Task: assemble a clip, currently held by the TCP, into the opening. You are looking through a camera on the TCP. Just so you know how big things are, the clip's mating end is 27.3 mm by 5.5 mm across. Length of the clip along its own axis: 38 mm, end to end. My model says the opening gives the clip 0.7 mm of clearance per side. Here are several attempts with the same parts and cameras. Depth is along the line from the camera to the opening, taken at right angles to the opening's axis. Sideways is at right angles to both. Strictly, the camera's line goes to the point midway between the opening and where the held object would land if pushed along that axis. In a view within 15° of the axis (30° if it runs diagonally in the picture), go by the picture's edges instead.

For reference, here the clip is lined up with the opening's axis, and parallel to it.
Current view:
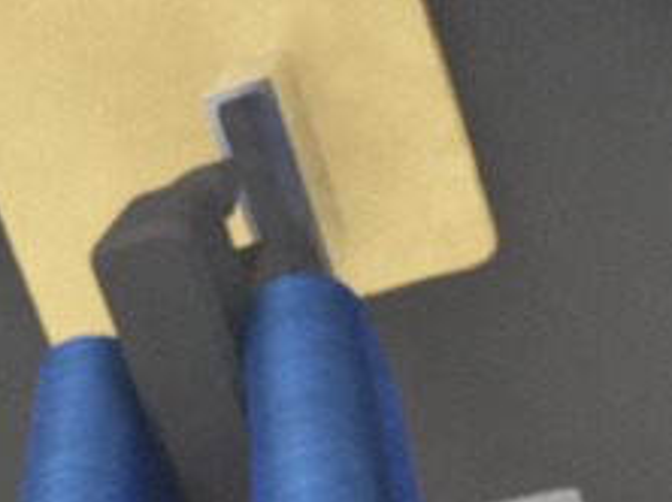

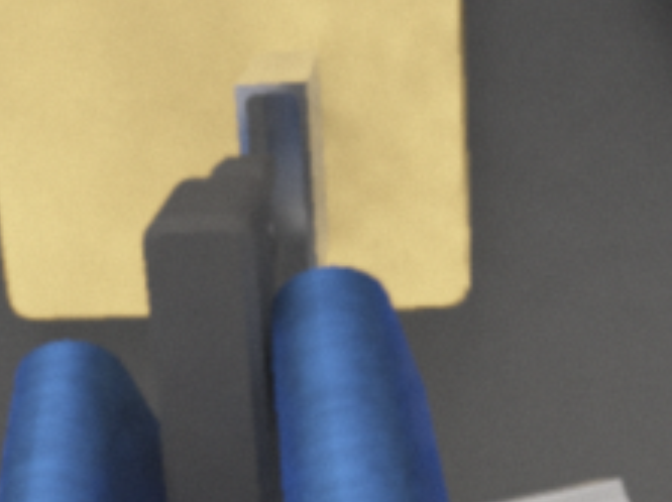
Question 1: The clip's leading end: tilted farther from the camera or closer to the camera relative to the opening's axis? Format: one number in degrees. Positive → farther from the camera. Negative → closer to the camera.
0
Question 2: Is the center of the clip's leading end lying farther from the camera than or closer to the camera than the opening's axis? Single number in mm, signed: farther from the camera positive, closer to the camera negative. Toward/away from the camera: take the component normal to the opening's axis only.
-0.2
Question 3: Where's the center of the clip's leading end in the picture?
(257, 265)
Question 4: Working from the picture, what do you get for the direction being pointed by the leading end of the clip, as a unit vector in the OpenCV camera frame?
[0.16, -0.28, 0.95]
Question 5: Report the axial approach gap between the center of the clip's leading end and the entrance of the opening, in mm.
28.7

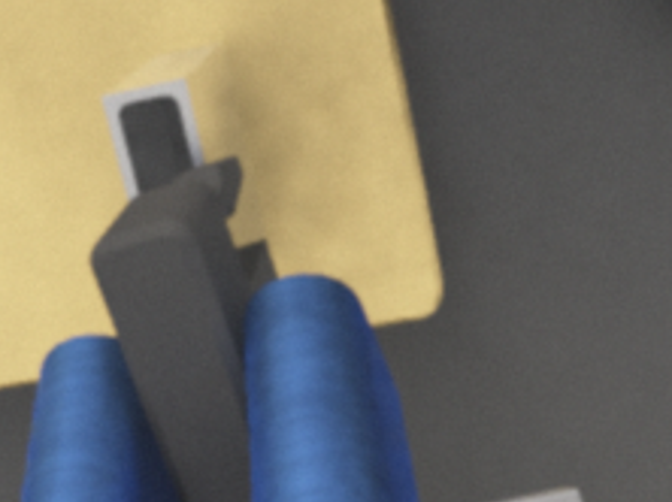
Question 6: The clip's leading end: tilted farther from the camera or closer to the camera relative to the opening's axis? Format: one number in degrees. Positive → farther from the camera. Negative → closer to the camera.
0
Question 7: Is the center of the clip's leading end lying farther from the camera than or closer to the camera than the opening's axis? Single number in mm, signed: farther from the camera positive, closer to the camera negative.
+0.3
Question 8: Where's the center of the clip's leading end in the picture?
(249, 267)
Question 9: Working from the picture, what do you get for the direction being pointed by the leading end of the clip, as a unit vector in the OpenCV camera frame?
[0.16, -0.28, 0.95]
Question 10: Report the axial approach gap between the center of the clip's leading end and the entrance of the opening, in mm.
2.0

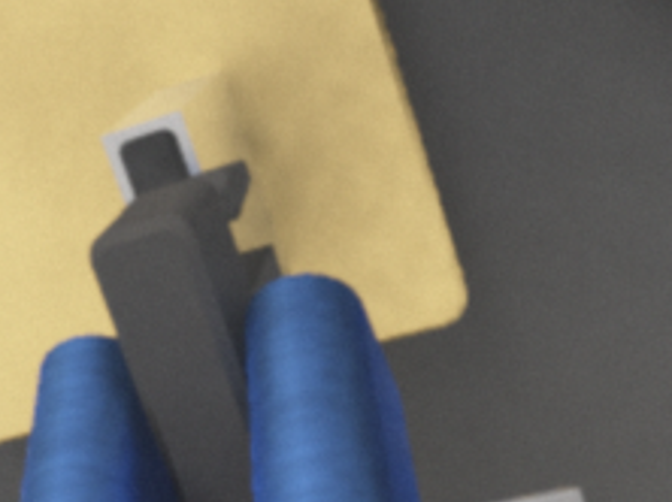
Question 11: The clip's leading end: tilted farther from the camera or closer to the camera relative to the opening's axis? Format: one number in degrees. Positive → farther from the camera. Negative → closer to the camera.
0
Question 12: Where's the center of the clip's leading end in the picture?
(256, 272)
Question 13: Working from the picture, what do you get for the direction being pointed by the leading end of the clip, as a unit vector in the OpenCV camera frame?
[0.18, -0.27, 0.95]
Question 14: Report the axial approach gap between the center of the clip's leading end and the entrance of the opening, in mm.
2.1
